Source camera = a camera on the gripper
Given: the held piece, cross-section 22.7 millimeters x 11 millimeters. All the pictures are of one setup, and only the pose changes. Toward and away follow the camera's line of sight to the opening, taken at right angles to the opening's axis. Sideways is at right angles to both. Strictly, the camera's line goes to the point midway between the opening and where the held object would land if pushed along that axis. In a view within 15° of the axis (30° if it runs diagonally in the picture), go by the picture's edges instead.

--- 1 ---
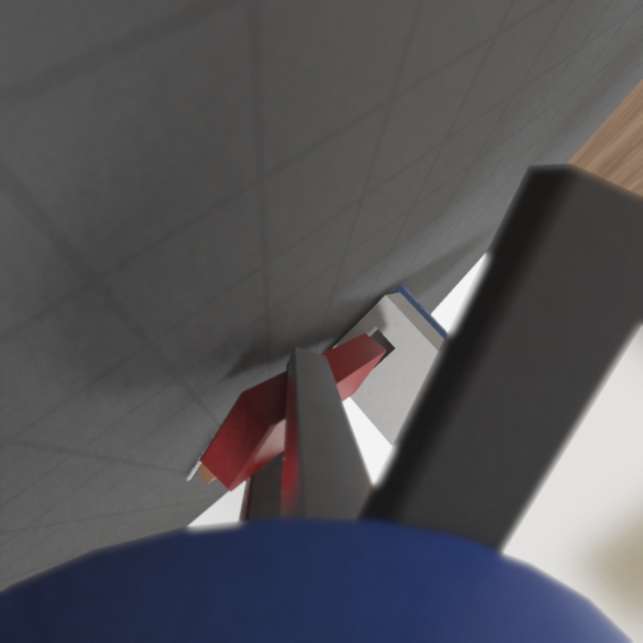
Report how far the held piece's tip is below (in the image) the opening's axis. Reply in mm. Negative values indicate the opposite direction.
2
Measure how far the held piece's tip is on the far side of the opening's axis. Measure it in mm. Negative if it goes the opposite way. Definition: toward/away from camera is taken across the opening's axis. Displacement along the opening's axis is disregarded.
-1
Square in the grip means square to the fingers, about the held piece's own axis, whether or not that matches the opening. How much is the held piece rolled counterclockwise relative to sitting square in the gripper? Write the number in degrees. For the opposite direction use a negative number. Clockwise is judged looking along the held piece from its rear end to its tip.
-11.9
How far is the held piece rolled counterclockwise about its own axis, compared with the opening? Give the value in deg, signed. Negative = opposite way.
10.0
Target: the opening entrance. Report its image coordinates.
[364, 355]

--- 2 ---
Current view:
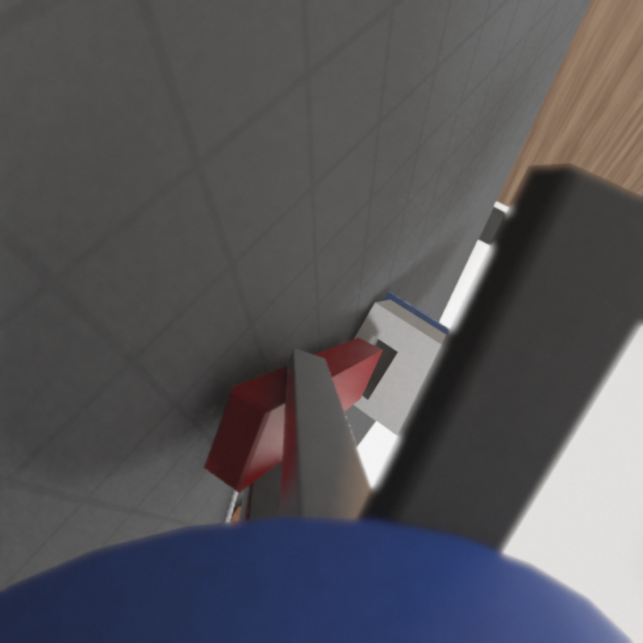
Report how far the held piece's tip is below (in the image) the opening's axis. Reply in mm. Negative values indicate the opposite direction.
-2
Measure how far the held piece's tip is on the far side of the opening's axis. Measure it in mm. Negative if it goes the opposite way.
1
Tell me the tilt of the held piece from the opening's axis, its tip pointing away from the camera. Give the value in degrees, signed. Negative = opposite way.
0.0
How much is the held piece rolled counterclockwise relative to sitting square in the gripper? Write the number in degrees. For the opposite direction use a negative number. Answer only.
0.0
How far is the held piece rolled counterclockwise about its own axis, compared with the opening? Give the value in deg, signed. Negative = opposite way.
6.9
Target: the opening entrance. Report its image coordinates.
[369, 367]

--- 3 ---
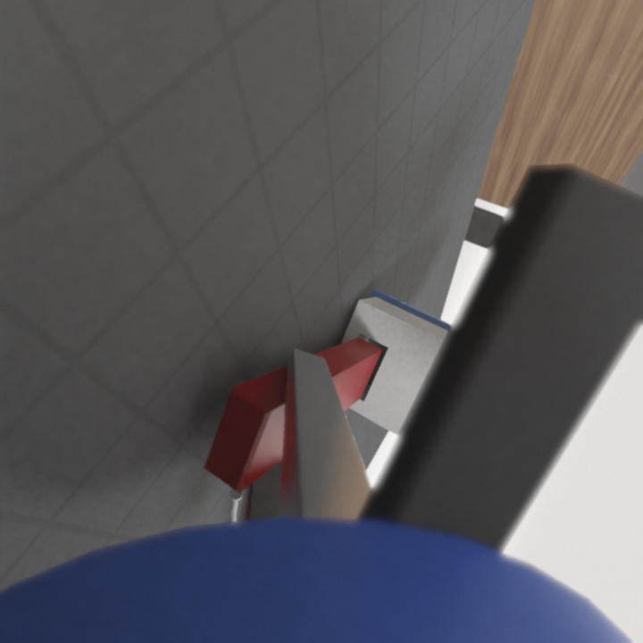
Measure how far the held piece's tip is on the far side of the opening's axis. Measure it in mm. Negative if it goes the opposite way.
1
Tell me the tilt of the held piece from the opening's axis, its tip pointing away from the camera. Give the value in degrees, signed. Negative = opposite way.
0.1
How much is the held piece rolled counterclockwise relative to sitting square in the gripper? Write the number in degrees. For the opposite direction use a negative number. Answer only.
0.0
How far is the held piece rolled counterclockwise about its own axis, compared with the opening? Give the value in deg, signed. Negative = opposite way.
0.0
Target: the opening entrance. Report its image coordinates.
[361, 367]

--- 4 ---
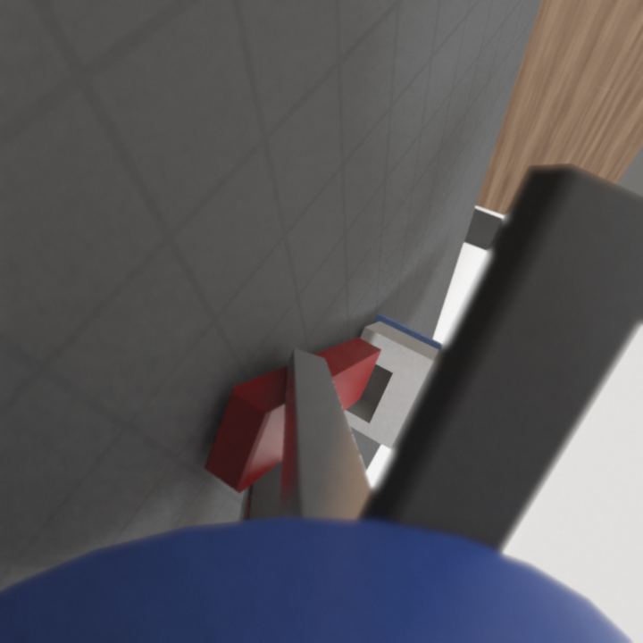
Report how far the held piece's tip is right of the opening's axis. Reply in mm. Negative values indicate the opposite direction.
-1
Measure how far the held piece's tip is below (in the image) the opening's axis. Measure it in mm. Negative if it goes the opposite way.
-12
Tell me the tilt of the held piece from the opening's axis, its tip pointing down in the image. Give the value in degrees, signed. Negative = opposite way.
0.3
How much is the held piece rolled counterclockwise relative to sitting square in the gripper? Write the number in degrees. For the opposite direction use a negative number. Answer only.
0.0
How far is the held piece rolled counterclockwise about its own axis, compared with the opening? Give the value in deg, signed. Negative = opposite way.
0.0
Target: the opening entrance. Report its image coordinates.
[367, 391]
